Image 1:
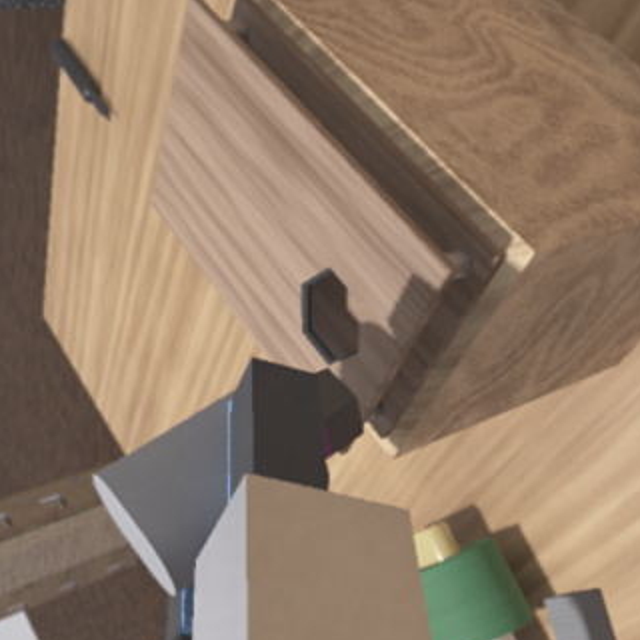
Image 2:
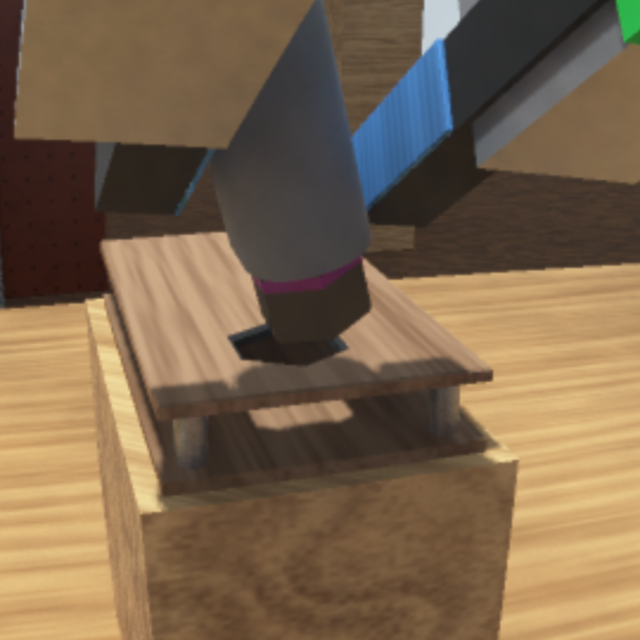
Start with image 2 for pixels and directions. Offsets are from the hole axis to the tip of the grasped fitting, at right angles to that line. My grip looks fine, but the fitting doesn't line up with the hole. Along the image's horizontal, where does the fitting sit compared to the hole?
To the right of it.
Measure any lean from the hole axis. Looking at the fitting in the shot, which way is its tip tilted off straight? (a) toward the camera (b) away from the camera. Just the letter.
b
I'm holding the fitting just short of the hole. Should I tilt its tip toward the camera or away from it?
Toward the camera.
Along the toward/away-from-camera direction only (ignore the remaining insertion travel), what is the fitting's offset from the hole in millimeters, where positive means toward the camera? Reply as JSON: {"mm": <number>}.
{"mm": 18.2}
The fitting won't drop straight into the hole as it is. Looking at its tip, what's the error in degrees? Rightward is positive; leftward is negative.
+12.8°
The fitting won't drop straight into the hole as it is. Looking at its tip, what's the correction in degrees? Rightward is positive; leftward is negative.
-12.8°
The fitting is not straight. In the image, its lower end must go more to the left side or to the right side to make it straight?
left
